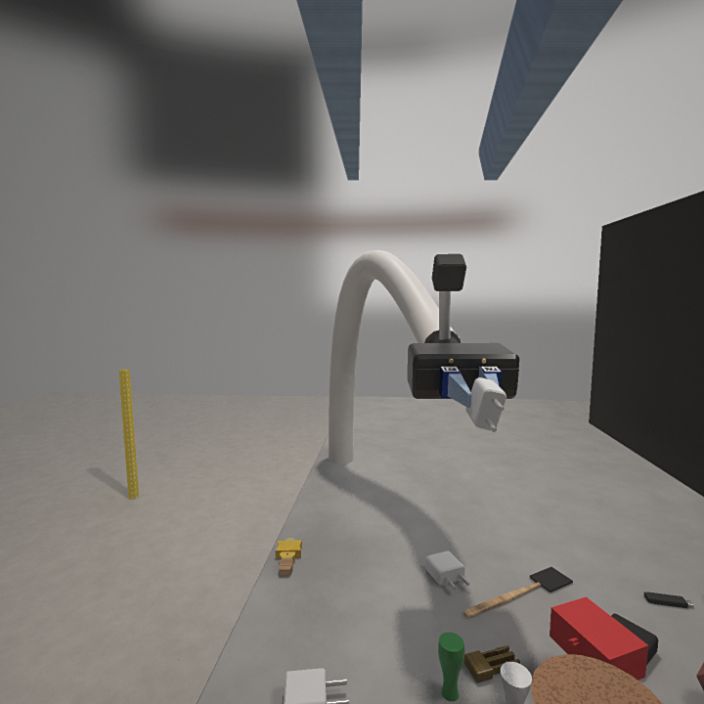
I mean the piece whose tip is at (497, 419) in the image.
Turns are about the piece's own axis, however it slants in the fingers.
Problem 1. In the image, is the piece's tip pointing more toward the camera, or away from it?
toward
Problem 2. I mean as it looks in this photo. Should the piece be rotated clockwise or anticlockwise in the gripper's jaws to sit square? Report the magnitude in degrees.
anticlockwise, 13°
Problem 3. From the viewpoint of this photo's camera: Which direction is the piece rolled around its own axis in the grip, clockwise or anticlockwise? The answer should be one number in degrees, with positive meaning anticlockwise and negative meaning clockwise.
-13
